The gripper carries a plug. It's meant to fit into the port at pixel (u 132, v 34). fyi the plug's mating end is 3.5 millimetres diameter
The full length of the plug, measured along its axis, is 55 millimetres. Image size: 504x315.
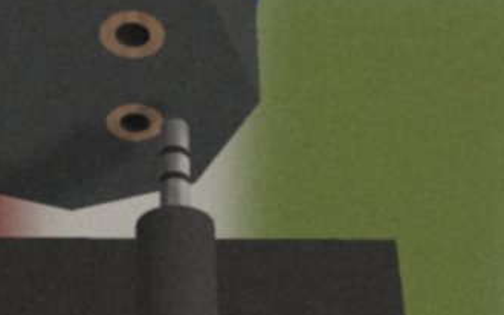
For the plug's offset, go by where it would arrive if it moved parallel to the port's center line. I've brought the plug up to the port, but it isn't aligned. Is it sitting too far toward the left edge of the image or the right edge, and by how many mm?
The right edge, 5 mm
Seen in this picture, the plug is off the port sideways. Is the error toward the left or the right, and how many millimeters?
Toward the right, 5 mm
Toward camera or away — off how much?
10 mm away from the camera.
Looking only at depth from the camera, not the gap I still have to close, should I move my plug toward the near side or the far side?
Toward the near side.
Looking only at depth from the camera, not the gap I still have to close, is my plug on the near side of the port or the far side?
It's on the far side.
